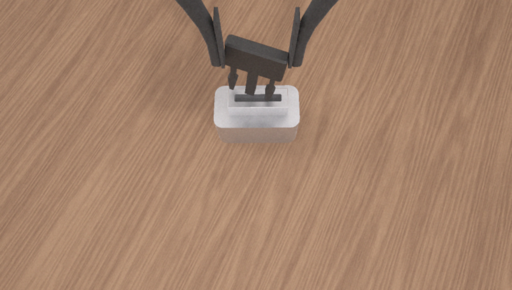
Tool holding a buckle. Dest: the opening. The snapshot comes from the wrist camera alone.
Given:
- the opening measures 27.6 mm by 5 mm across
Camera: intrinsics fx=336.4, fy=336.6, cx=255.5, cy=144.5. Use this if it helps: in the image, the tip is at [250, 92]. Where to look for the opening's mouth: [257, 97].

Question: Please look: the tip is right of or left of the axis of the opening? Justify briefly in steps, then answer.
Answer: Tip at [250, 92], opening at [257, 97]
Gap along the axis ≈ 3.1 mm
Pushed straight in, it lands at [250, 94]
Its miss has a component of 7.5 px left
Scale that way ≈ 1.72 px/mm
Offset = 7.5 / 1.72 = 4.4 mm
Answer: left
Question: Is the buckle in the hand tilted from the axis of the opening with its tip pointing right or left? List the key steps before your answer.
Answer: Tip at [250, 92]
30 mm back along its center line: [255, 61]
If it were straight, that would be at [247, 62]
The difference has a component of 7.9 px right
At about 2.03 px/mm, that's 7.9 / 2.03 = 3.9 mm
Its tail end leans asin(3.9 / 30) = 7° that way, so its tip points left
Answer: left
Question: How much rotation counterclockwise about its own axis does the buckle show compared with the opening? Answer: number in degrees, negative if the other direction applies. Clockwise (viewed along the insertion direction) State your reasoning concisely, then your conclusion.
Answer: Across its tip, its midline runs from [230, 85] to [270, 98]
Matched to the opening, that would run from [229, 91] to [270, 93]
So it's rolled about 17° clockwise
Answer: -17
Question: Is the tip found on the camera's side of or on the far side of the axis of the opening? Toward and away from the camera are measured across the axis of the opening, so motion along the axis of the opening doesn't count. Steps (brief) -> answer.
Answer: Tip at [250, 92], opening at [257, 97]
Gap along the axis ≈ 3.1 mm
Pushed straight in, it lands at [250, 94]
Its miss has a component of 3.6 px away from the camera
Scale that way ≈ 1.53 px/mm
Offset = 3.6 / 1.53 = 2.4 mm
Answer: far side
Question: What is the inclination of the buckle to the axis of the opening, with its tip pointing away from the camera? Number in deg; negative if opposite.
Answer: -1
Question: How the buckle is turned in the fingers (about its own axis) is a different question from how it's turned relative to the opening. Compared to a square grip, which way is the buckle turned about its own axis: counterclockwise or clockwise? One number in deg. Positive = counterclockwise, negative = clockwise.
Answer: -16
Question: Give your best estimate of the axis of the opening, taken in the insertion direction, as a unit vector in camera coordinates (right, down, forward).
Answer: [0.02, 0.34, 0.94]
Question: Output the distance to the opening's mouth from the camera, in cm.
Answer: 19.8 cm
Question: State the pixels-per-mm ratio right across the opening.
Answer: 1.7
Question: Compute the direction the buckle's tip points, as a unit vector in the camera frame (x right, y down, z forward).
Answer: [-0.10, 0.36, 0.93]
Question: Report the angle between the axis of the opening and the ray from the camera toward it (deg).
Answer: 28°
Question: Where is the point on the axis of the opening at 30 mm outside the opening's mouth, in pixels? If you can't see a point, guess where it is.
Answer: [256, 69]
